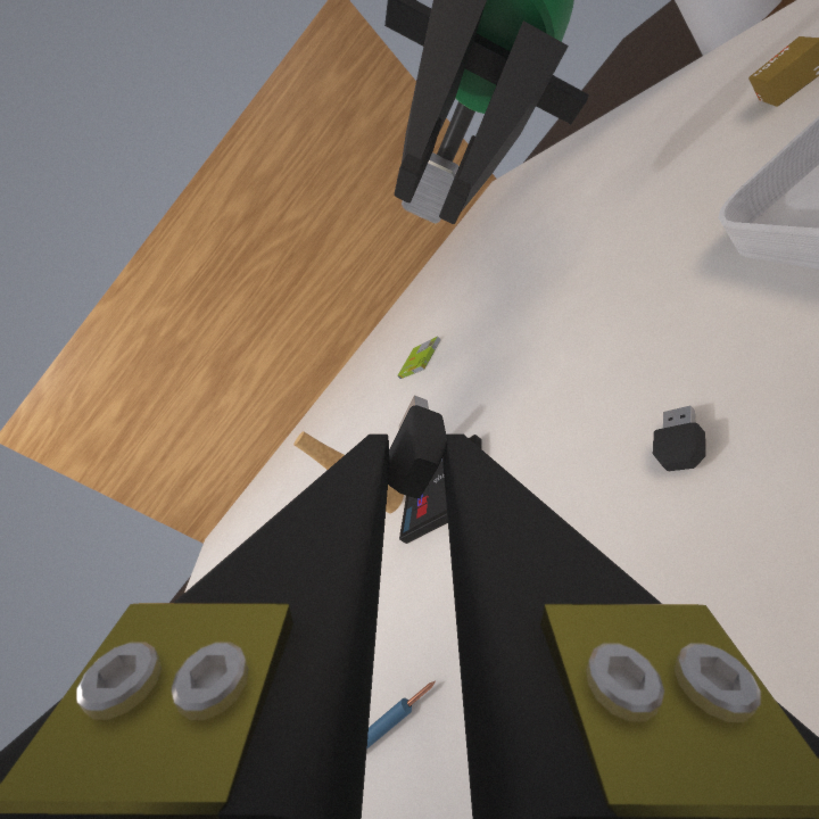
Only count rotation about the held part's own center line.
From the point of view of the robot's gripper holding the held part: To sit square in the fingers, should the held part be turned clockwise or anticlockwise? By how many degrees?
24.3° anticlockwise
